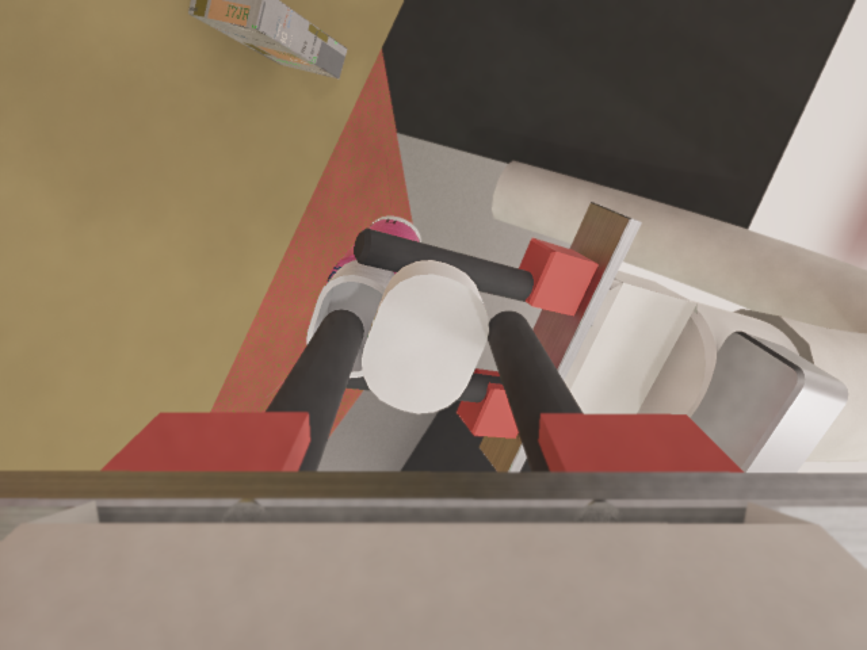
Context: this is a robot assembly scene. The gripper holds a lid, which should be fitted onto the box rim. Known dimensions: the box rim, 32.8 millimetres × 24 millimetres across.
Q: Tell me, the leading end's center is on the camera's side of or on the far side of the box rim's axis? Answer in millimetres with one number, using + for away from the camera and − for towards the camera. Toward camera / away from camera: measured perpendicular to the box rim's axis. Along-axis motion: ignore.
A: -11
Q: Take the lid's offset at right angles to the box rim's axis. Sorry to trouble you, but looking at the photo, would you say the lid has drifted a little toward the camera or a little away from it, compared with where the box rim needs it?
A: toward
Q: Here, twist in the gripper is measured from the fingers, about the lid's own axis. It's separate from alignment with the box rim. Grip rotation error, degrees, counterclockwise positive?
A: -22°
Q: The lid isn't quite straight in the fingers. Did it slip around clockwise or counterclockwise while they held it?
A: It slipped around clockwise, 22 degrees.
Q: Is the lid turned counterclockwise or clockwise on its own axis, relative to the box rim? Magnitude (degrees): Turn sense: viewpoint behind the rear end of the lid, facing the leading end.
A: clockwise, 2 degrees
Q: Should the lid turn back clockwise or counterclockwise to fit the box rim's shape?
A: counterclockwise
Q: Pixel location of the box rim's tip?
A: [351, 328]
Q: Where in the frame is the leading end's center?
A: [424, 324]
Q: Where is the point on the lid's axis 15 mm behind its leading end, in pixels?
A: [424, 340]
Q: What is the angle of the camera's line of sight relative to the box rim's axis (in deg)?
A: 22 degrees
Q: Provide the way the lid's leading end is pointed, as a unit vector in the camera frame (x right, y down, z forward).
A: [-0.01, -0.29, 0.96]
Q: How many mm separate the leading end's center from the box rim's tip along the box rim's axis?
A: 8 mm
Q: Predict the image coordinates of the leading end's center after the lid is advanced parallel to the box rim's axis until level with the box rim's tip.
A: [426, 315]
